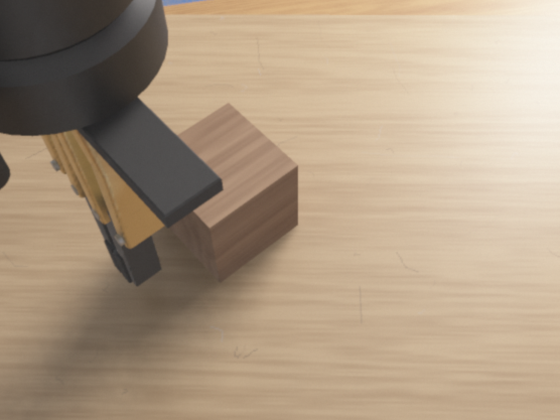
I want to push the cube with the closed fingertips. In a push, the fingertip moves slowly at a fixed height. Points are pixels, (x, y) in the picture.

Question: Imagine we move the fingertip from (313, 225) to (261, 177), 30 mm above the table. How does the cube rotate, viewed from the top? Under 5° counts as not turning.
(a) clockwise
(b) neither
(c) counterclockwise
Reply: c
